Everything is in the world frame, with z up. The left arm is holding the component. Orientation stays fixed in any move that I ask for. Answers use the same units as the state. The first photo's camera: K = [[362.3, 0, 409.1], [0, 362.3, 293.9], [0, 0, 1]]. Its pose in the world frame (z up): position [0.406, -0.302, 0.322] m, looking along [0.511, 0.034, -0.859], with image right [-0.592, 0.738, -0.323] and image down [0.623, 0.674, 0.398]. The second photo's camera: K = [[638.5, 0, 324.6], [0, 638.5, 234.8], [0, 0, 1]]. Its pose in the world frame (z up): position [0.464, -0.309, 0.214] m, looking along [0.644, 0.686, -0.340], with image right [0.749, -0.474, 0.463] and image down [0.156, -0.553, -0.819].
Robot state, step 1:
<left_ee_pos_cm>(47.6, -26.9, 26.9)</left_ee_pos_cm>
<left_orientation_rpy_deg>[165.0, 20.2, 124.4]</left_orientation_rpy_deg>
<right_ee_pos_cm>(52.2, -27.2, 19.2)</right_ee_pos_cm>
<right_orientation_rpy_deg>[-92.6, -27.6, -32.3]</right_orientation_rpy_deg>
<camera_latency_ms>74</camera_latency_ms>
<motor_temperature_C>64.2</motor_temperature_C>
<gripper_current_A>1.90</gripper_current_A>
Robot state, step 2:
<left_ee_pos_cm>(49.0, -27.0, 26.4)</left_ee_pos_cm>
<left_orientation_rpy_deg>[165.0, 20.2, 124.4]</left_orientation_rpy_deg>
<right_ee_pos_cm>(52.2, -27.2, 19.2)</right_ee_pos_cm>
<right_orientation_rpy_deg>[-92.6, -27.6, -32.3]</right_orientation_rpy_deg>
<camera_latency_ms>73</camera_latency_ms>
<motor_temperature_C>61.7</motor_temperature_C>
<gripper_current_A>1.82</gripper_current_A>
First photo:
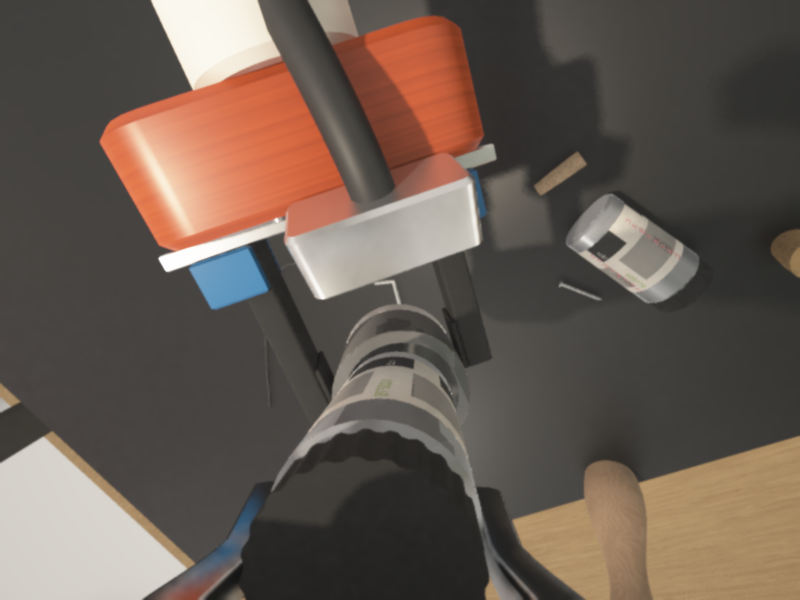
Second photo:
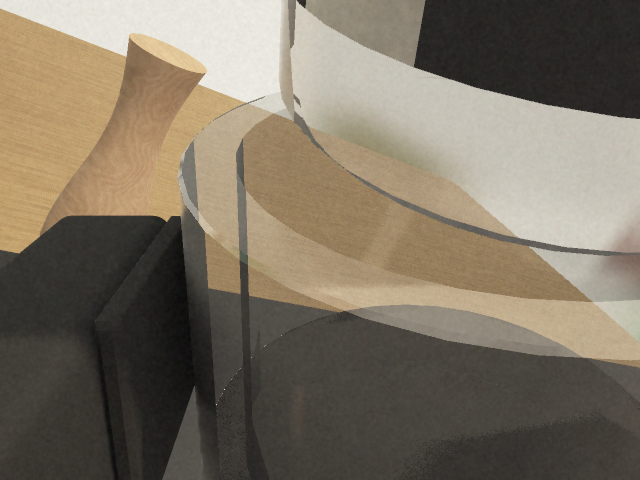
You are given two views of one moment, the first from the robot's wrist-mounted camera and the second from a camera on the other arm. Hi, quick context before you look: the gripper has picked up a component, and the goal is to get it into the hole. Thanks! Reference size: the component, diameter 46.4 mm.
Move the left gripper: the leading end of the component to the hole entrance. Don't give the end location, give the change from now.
(0.0, 0.0, -0.5)
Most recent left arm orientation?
[165.0, 20.2, 124.4]
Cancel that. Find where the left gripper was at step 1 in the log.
(47.6, -26.9, 26.9)
